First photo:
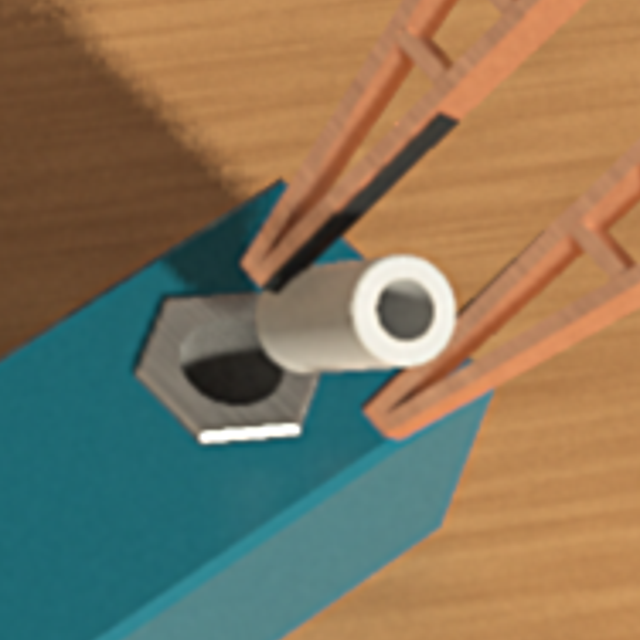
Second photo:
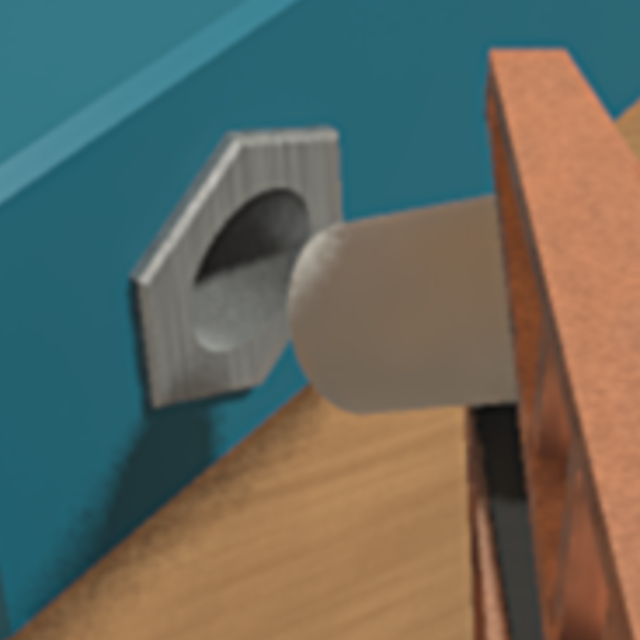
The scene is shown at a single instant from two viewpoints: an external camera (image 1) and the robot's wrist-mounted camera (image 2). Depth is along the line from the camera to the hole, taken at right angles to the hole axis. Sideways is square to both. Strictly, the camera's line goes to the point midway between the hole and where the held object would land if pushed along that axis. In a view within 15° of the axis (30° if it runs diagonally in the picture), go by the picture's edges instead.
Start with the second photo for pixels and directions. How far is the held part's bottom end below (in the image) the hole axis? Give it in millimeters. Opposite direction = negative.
-0.7
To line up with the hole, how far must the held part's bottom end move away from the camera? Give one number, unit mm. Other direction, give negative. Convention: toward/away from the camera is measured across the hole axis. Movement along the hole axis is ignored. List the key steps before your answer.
The second photo: tip at (357, 317), hole at (251, 269)
The first photo: tip at (304, 320), hole at (232, 362)
Let g be the gap along the axis, d the offset away from the second photo's camera, and s the offset downward in the second photo
s ≈ -0.7 mm
In the second photo it looks 6.7 mm out along the axis: 0.85 g + 0.53 d = 6.7
In the first photo it looks 6.0 mm across the axis (right is positive): -1.0 d - 0.05 s = 6.0
Solving: g = 11.6 mm, d = -6.0 mm
=> +6.0
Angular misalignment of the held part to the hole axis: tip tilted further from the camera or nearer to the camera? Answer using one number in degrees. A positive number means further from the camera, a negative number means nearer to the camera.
+23
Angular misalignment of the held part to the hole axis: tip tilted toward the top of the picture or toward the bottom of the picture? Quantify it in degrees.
Down, 26 degrees
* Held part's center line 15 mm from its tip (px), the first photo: (366, 313)
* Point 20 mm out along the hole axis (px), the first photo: (262, 255)
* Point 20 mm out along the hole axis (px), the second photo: (506, 420)
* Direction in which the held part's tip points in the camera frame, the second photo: [-0.66, 0.26, 0.71]
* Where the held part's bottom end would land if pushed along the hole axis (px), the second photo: (212, 232)
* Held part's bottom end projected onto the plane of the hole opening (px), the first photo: (285, 381)
